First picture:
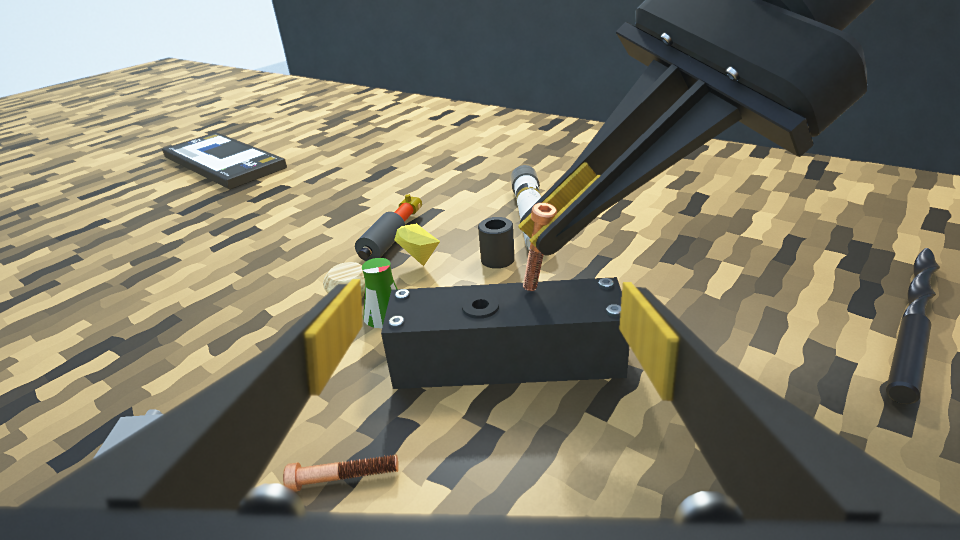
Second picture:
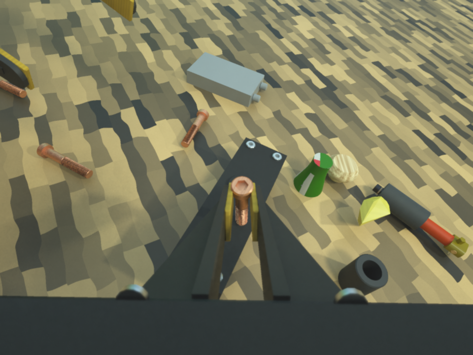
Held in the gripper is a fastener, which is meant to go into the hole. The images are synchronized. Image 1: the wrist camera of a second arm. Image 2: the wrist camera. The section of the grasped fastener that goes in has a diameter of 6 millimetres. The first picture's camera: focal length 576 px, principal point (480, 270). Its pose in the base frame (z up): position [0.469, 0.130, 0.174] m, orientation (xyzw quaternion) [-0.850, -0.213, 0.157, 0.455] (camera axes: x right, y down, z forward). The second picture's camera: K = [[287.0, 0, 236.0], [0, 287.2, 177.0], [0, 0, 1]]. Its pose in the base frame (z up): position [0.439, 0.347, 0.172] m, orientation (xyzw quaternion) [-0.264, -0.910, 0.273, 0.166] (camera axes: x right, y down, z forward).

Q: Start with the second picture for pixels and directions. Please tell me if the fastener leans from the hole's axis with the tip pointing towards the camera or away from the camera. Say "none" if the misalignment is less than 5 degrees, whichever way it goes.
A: Away

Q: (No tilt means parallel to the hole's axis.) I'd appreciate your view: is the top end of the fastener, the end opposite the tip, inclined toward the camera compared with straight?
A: Yes

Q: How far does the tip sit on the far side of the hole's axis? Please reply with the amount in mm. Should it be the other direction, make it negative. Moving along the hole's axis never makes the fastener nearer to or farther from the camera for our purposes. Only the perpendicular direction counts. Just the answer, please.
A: -21.4

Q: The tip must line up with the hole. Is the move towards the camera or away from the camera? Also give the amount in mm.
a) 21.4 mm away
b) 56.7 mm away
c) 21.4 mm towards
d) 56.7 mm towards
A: a

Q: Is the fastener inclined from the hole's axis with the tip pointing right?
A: Yes
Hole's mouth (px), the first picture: (480, 304)
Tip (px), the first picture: (529, 286)
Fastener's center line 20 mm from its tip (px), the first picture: (537, 247)
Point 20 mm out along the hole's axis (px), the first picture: (476, 261)
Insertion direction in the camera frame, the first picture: [0.07, 0.84, 0.54]
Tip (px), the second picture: (241, 220)
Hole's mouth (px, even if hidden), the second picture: (241, 185)
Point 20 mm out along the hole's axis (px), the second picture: (247, 163)
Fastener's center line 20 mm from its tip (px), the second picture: (241, 204)
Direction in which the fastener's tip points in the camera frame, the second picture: [0.01, 0.50, 0.86]
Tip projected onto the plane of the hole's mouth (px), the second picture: (241, 221)
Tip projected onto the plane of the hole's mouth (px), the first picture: (529, 288)

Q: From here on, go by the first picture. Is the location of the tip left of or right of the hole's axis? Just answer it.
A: Right

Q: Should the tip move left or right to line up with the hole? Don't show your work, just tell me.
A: Left
